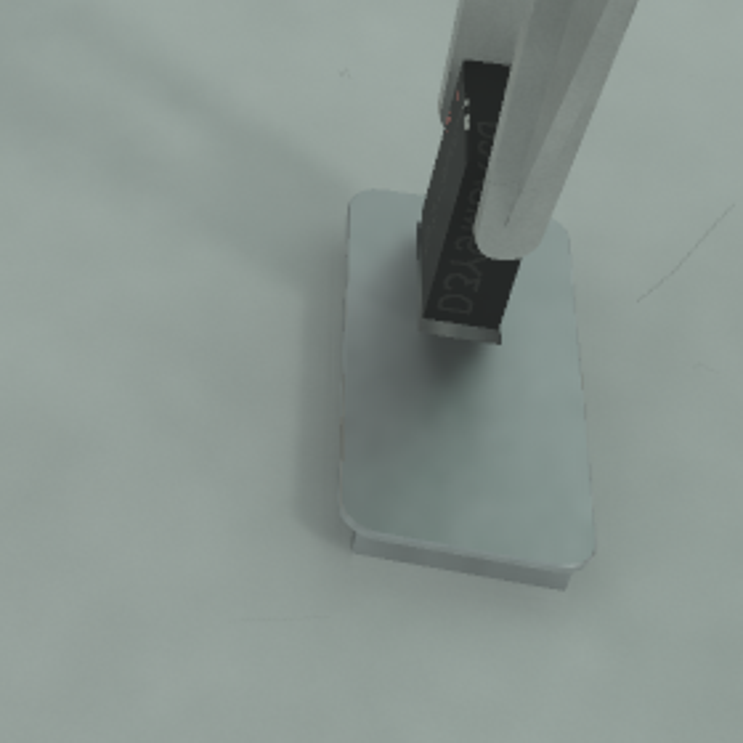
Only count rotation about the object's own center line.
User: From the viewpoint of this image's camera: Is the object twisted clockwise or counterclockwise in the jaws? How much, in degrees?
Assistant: 10° clockwise
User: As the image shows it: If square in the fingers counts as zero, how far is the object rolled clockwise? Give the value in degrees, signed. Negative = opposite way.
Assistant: +10
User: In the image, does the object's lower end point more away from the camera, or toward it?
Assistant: Away
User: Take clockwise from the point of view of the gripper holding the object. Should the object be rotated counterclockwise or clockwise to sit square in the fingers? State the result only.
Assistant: Counterclockwise
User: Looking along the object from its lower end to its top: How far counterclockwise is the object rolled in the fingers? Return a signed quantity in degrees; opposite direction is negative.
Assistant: +10
